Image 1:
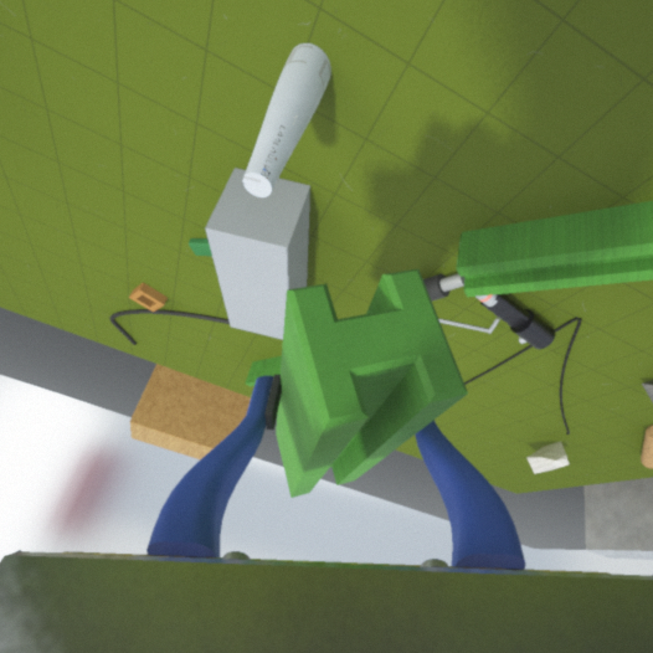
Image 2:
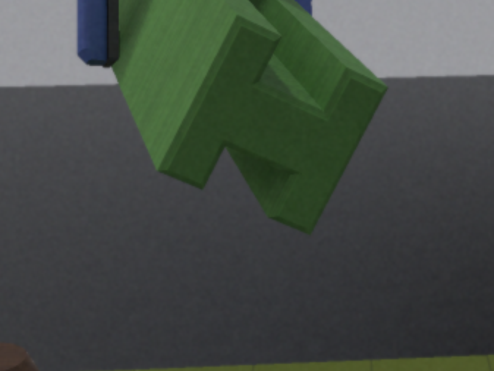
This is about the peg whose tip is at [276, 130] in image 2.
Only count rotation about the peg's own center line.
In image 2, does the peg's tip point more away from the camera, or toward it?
Toward
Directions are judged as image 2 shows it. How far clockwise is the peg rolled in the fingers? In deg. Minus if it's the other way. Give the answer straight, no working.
18
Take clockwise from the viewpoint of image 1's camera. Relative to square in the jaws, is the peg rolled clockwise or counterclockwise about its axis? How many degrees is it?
18° counterclockwise
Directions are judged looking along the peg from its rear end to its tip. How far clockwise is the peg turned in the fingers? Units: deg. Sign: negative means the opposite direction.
-18
